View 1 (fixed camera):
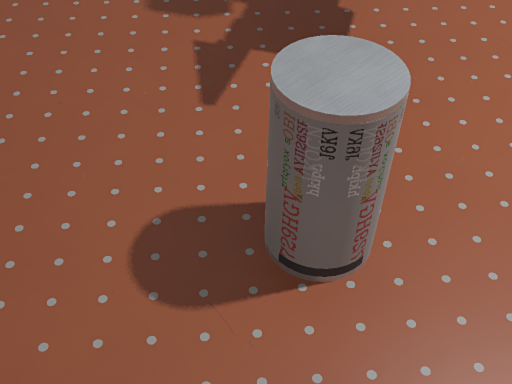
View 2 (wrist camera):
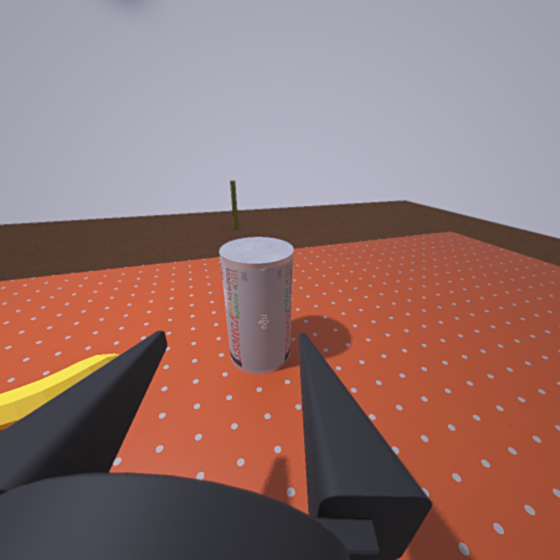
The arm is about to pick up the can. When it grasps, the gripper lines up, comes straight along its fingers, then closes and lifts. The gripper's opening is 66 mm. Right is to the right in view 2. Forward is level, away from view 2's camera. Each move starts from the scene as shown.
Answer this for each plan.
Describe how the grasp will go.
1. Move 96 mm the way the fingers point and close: It slips out as the fingers close.
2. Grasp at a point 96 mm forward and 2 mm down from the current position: It slips out as the fingers close.
